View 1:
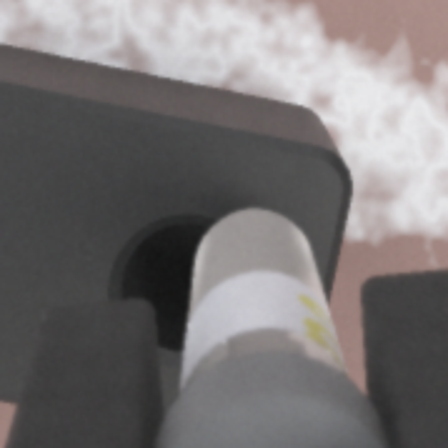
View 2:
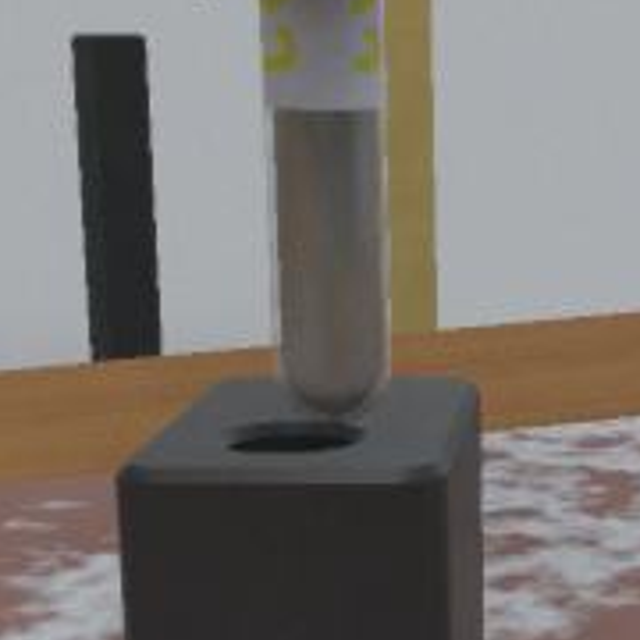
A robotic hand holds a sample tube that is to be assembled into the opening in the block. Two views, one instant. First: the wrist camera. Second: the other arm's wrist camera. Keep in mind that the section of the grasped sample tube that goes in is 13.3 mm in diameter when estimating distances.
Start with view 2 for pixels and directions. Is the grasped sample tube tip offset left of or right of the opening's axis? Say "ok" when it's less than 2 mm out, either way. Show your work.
Tip at (334, 420), opening at (290, 436)
Gap along the axis ≈ 3.4 mm
Pushed straight in, it lands at (335, 449)
Its miss has a component of 44.6 px right
Scale that way ≈ 8.74 px/mm
Offset = 44.6 / 8.74 = 5.1 mm
Final answer: right

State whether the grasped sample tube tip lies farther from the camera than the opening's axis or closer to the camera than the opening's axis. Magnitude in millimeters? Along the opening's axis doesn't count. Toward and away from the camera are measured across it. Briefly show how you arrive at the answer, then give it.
View 2: tip at (334, 420), opening at (290, 436)
View 1: tip at (253, 256), opening at (185, 291)
Let g be the gap along the axis, d the offset away from view 2's camera, and s the offset to the right in view 2
s ≈ 5.1 mm
In view 2 it looks 1.6 mm out along the axis: 0.98 g + 0.21 d = 1.6
In view 1 it looks 7.1 mm across the axis (right is positive): -0.99 d - 0.11 s = 7.1
Solving: g = 3.3 mm, d = -7.7 mm
Final answer: 7.7 mm closer
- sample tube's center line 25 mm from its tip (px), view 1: (258, 314)
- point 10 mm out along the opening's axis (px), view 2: (287, 353)
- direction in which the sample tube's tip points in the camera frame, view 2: [-0.01, 0.98, 0.21]
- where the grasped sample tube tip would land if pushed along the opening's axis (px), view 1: (252, 249)

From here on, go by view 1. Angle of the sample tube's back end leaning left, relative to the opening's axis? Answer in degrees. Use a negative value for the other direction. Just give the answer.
0
